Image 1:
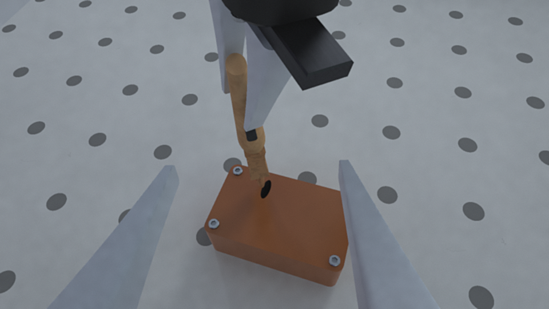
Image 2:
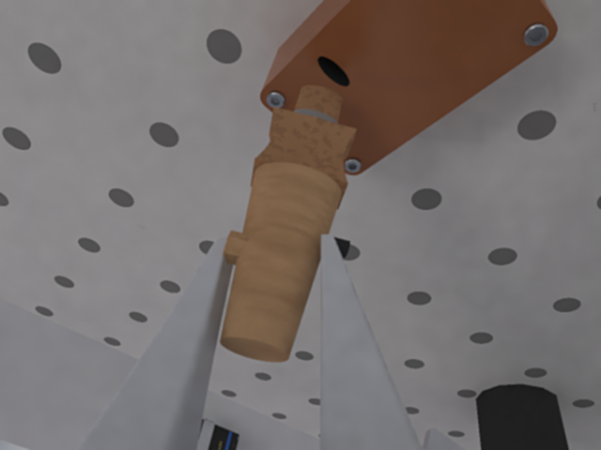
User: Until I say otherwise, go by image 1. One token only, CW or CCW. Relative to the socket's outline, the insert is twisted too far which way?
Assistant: CCW
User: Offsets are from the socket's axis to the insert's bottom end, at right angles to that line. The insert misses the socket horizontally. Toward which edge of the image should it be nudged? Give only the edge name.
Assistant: right
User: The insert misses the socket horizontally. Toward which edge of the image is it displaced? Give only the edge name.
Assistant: left
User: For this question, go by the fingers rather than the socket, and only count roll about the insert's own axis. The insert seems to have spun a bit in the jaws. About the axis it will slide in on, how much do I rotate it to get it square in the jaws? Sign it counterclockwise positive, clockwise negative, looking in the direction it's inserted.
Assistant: 15.1°
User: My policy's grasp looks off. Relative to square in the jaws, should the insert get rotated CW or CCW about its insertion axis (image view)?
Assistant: CCW
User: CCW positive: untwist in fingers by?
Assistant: +15.1°
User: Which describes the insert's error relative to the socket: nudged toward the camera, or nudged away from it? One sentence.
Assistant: It's nudged away from the camera.
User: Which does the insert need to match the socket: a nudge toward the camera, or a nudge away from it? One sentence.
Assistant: It needs a nudge toward the camera.
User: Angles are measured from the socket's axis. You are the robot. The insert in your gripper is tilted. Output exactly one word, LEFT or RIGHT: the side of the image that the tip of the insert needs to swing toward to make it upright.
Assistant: LEFT
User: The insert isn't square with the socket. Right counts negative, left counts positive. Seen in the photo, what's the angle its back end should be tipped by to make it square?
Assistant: -2.6°
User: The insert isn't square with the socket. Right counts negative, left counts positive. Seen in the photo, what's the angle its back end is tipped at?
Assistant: 2.6°
